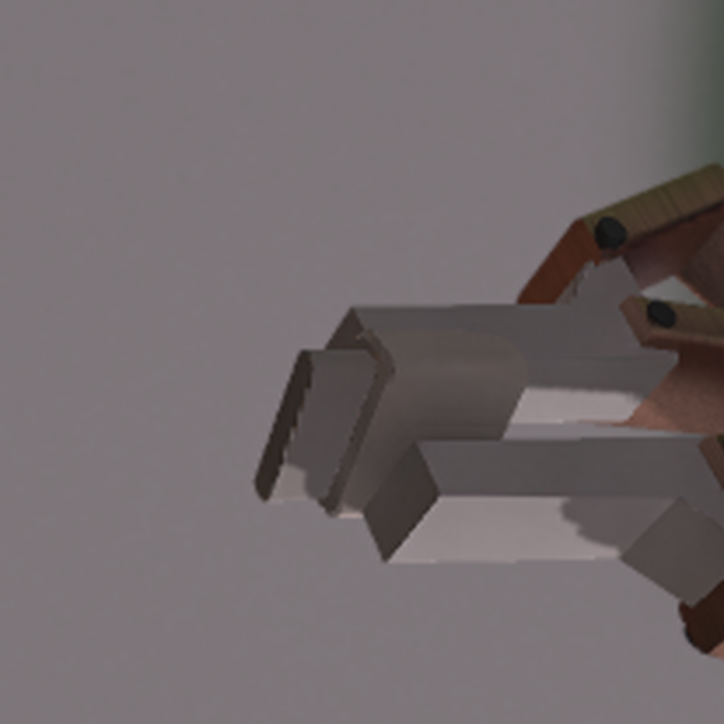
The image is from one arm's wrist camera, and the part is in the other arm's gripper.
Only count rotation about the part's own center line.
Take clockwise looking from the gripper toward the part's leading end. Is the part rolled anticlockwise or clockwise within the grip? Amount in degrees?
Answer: clockwise, 15°
